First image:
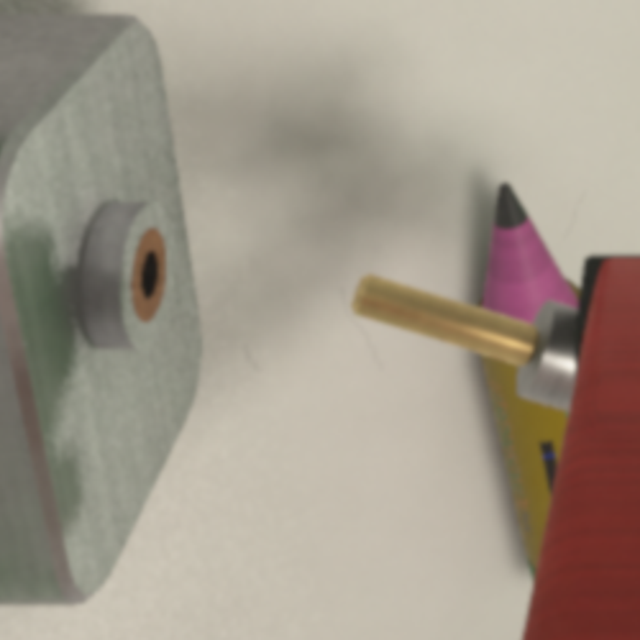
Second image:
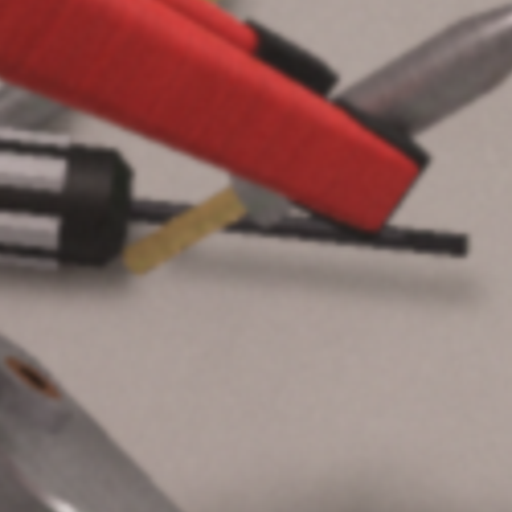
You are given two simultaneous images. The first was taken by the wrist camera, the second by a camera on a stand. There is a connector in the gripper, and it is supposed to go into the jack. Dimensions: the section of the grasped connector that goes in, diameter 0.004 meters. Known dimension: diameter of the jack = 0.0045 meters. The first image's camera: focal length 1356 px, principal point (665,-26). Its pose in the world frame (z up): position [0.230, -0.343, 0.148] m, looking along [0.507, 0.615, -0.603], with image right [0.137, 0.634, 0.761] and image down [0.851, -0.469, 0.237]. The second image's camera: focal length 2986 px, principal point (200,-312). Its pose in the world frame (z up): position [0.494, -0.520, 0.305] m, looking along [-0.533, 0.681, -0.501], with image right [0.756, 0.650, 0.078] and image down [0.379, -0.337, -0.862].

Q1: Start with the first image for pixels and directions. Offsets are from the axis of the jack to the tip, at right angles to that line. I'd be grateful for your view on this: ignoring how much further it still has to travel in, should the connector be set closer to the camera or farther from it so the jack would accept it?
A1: closer
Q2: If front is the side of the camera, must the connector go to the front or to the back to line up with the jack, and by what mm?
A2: To the front, 1.3 mm.
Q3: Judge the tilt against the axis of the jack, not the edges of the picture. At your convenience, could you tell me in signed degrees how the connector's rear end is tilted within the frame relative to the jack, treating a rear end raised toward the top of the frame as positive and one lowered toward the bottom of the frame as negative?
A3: -17°
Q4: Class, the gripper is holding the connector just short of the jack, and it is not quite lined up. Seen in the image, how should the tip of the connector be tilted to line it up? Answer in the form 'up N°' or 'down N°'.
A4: down 17°
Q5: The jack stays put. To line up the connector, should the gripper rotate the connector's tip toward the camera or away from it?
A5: Rotate the tip 18° away from the camera.
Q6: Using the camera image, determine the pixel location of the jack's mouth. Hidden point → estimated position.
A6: (149,274)
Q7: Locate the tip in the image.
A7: (355,292)
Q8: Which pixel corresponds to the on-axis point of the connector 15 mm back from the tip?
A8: (505,338)
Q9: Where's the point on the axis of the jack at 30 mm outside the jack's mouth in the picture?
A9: (471,274)
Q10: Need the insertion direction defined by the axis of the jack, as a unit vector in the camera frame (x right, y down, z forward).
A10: [-1.00, 0.00, 0.00]
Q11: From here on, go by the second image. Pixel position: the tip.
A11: (130,264)
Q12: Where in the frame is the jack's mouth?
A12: (32,378)
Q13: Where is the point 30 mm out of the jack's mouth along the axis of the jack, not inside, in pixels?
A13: (170,183)
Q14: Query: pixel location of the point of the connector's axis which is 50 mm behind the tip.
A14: (465,61)
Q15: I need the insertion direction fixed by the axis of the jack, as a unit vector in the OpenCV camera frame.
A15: [-0.57, 0.82, 0.02]
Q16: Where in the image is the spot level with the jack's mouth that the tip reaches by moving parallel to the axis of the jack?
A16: (42,388)
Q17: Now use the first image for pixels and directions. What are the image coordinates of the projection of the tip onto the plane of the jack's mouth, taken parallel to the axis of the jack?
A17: (153,292)
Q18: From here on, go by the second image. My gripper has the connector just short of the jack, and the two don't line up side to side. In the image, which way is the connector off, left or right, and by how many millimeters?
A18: Right, 1.7 mm
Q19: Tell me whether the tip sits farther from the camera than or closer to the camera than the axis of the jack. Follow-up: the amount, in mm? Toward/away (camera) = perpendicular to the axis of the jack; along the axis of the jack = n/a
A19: Closer, 1.1 mm
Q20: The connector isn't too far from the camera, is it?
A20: No, it isn't.
